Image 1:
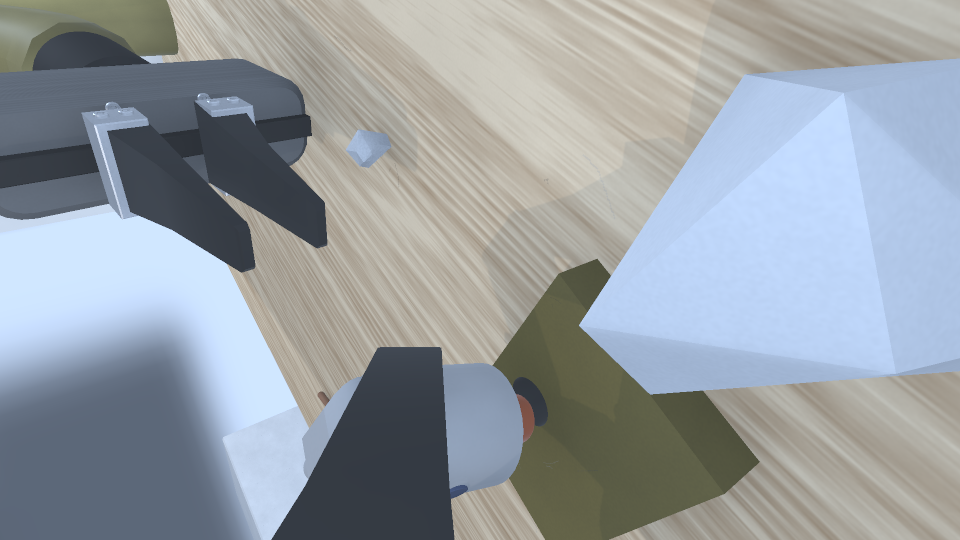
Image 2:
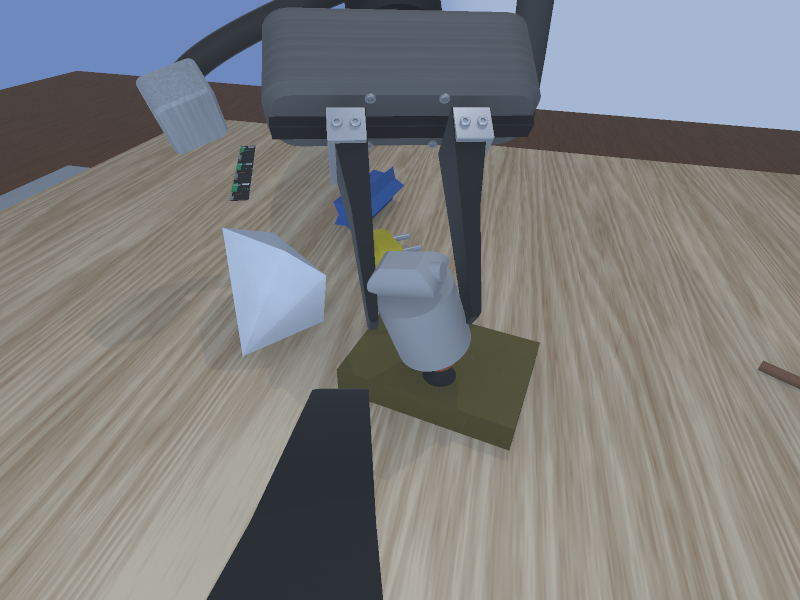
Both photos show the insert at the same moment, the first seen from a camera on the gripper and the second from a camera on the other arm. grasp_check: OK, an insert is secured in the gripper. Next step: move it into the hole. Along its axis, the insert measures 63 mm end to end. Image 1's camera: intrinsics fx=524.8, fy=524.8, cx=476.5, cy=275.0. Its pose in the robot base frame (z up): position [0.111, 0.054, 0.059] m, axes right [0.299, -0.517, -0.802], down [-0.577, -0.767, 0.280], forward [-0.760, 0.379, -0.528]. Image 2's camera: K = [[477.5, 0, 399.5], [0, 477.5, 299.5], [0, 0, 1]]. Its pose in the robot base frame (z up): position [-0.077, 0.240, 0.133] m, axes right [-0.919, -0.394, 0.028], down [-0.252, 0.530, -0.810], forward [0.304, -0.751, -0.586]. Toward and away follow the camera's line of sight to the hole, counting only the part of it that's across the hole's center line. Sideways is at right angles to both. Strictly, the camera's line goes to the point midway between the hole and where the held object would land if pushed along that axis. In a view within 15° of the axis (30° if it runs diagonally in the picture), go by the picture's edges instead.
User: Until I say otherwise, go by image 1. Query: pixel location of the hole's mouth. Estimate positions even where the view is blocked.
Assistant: (529, 401)

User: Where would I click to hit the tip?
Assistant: (518, 418)

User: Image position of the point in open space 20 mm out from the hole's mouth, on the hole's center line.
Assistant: (479, 429)

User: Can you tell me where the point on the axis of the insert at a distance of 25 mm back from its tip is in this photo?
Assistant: (451, 427)

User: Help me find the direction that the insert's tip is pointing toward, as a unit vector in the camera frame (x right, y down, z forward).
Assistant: [0.80, 0.06, 0.60]

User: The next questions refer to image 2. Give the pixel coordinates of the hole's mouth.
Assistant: (439, 374)

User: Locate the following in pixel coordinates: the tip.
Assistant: (441, 360)

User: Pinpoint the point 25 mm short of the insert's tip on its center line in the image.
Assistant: (427, 325)

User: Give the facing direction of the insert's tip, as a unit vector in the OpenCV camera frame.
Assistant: [0.30, 0.70, 0.65]

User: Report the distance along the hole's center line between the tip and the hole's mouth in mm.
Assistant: 7 mm

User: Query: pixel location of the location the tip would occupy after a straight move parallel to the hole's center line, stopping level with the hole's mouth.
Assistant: (440, 370)

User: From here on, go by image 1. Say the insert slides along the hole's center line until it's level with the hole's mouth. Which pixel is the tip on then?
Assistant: (535, 408)

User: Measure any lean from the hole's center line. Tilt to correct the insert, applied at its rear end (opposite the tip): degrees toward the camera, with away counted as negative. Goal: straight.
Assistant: -13°

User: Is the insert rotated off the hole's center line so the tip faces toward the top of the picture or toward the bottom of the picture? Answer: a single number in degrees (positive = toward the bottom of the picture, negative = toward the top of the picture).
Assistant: 15

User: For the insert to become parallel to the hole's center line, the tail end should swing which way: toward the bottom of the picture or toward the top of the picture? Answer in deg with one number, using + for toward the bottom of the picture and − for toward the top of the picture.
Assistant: 15
